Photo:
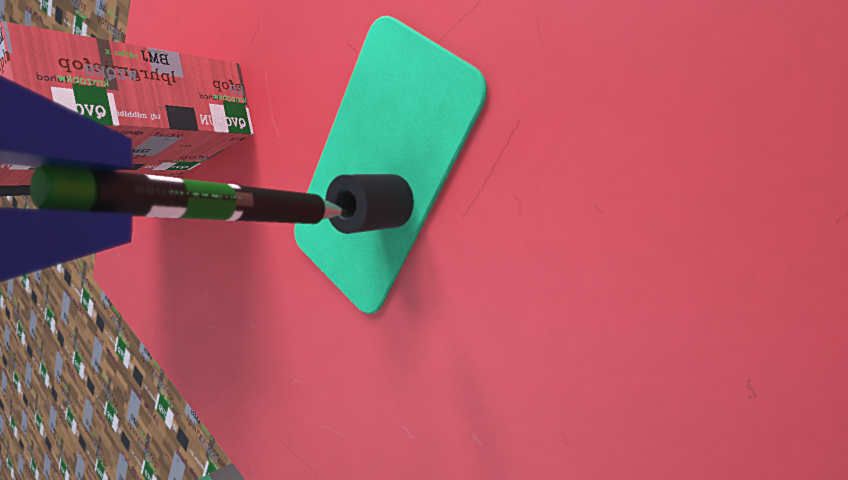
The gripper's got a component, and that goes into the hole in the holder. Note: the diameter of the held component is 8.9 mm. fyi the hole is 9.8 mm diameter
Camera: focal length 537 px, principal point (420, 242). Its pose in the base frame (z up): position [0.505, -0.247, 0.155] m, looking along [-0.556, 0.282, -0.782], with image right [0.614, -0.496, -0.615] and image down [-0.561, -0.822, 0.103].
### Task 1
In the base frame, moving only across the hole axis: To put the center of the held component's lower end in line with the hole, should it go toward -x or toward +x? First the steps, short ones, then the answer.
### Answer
Move toward the bottom of the picture ≈ -2.4 mm, along [-0.55, -0.83, 0.00]
Move away from the viewer ≈ 8.9 mm, along [-0.83, 0.55, 0.00]
x: -2.4 × -0.55 + 8.9 × -0.83 = -6.1 mm
Final answer: -x
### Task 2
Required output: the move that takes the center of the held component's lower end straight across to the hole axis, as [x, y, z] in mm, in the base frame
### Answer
[-6.1, 6.9, 0.0]
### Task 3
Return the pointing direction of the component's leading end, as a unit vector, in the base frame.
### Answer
[-0.14, -0.03, -0.99]
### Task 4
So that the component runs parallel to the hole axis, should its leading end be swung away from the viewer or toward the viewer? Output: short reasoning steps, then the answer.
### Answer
If it were straight, the component would be seen about 46° from end-on
It's seen about 40° from end-on
Its tail end leans 46 - 40 = 6° toward the viewer, so its leading end points away from the viewer
Final answer: toward
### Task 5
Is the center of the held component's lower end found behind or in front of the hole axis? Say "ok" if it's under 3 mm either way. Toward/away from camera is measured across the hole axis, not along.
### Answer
in front
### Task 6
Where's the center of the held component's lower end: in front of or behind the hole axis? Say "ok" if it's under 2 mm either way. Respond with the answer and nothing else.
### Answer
in front
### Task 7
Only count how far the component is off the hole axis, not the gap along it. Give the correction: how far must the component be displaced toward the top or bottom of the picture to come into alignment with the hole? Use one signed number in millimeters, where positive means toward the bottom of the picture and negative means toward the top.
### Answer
-2.4 mm
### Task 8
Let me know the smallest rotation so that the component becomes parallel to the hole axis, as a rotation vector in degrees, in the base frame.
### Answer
[2, -8, 0]
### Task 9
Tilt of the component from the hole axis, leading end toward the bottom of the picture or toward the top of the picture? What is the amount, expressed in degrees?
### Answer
down, 6°
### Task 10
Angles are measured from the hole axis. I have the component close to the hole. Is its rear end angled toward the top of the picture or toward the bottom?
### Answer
Top
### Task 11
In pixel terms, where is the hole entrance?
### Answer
(345, 204)
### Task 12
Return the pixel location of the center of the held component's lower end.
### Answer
(345, 211)
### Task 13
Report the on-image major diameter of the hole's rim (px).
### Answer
29 px
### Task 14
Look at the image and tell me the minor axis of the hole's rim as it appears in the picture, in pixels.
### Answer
20 px
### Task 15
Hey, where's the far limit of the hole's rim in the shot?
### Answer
(335, 205)
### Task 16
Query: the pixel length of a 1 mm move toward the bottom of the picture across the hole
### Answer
3.0
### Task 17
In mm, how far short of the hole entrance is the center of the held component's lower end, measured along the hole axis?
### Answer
8.6 mm
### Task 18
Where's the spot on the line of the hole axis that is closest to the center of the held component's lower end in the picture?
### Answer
(326, 205)
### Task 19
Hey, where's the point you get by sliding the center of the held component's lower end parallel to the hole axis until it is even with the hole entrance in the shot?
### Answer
(364, 210)
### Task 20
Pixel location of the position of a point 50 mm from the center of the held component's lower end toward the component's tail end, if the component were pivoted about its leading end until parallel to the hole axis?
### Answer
(196, 223)
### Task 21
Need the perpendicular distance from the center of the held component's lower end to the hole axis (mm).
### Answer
9.2 mm
